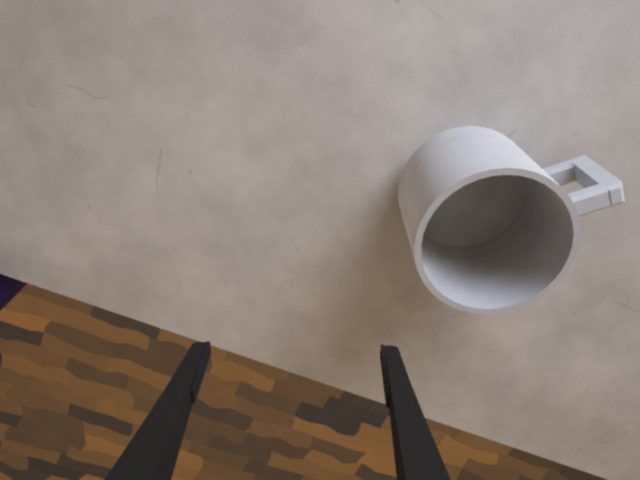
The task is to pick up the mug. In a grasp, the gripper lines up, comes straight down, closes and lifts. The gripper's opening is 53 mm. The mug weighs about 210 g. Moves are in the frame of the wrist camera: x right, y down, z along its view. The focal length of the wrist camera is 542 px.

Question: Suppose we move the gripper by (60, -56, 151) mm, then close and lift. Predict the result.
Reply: It's held firmly, and lifts cleanly.

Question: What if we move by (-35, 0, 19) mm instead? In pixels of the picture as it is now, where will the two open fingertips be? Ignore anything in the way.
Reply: (119, 336) and (271, 339)

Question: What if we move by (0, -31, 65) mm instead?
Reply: (241, 244) and (363, 246)

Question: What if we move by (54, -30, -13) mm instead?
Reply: (387, 252) and (571, 255)

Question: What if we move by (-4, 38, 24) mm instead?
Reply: (213, 439) and (362, 443)
